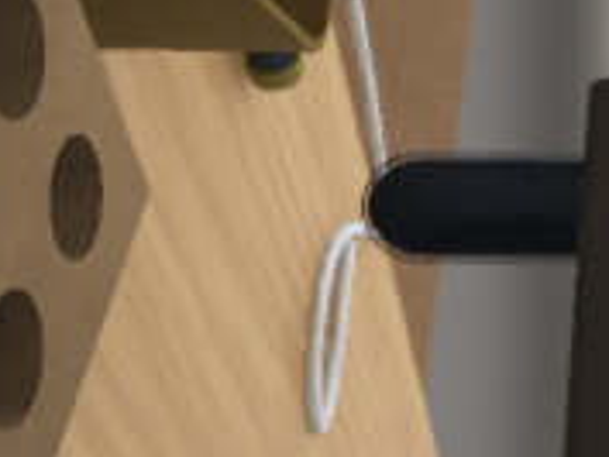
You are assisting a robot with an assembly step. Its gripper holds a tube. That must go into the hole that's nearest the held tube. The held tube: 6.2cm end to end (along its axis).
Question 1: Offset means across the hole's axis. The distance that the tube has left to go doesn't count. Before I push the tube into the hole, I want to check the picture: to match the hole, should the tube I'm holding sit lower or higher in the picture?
higher

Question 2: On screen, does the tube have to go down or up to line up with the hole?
Up

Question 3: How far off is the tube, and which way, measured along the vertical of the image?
0.7 mm toward the bottom
